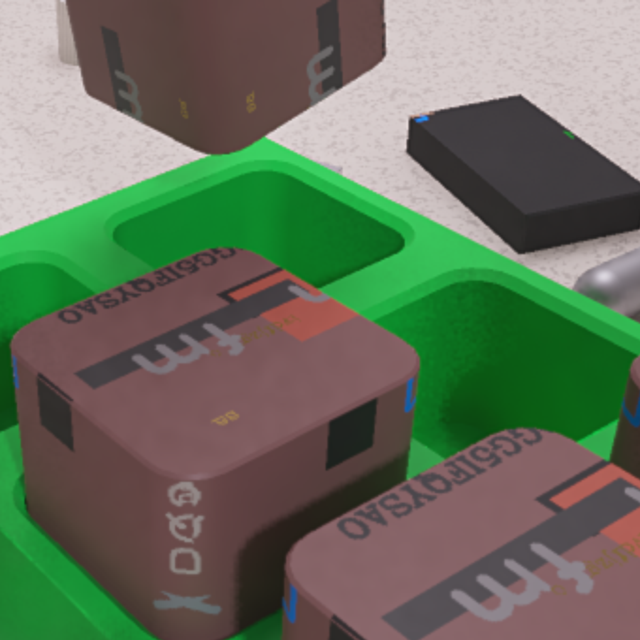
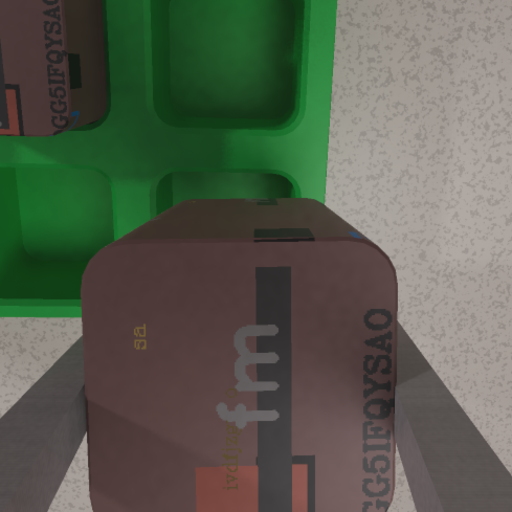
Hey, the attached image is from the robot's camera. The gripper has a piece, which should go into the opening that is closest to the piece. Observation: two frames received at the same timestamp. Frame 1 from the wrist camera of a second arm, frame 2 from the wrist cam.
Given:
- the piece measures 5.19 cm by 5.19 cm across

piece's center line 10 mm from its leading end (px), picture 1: (226,29)
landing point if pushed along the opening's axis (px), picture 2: (250,241)
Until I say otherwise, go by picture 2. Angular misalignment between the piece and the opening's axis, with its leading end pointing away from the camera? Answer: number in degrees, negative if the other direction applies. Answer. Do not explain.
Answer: 10
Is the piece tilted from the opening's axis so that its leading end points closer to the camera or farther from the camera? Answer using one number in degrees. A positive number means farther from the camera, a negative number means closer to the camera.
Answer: 10
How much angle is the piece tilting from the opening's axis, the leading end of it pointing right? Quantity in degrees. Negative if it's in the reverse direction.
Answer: 2
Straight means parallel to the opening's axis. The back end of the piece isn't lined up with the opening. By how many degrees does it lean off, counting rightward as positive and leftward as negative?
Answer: -2°
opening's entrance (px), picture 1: (255,229)
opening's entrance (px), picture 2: (225,240)
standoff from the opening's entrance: 35.7 mm
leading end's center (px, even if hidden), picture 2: (250,280)
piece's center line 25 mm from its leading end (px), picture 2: (248,304)
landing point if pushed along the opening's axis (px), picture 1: (229,214)
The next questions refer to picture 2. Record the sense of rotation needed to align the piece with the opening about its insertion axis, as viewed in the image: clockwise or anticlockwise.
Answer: clockwise
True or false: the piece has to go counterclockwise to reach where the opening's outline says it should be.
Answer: False.
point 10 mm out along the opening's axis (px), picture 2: (224,250)
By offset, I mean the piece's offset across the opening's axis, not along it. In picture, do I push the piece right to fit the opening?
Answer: No
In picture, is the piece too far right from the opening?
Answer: Yes
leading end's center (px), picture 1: (231,70)
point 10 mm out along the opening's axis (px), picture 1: (256,191)
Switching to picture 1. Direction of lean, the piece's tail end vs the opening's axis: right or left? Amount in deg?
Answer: 7° left
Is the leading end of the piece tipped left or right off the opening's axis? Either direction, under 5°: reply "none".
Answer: right
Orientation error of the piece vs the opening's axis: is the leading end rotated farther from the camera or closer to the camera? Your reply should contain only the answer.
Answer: farther
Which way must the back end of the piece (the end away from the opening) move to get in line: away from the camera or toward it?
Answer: Away from the camera
